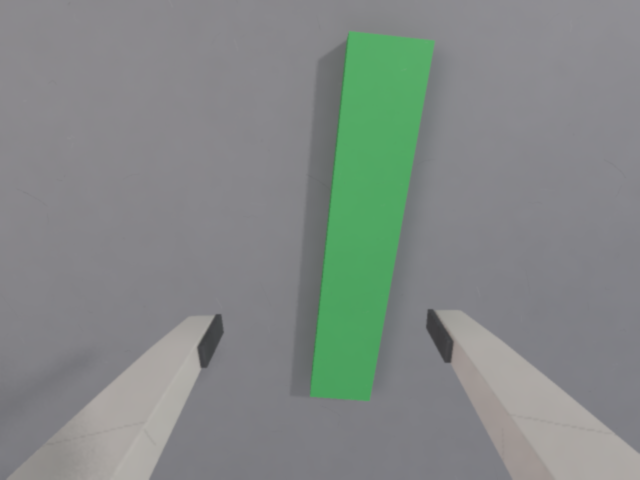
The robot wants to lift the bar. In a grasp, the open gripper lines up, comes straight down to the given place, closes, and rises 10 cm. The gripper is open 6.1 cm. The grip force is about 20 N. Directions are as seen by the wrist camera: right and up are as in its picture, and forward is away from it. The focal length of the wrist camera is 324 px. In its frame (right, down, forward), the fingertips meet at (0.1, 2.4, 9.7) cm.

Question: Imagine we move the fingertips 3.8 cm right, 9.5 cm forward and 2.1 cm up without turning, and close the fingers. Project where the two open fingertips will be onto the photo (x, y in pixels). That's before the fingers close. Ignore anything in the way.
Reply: (334, 245) and (436, 243)

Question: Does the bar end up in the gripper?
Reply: No.

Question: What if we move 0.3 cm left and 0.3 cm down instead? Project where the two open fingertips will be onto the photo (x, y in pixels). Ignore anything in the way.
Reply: (214, 333) and (417, 329)

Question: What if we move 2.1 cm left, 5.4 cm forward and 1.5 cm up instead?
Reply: (212, 262) and (342, 259)

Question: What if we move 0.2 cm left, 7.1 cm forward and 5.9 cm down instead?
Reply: (260, 401) and (377, 399)
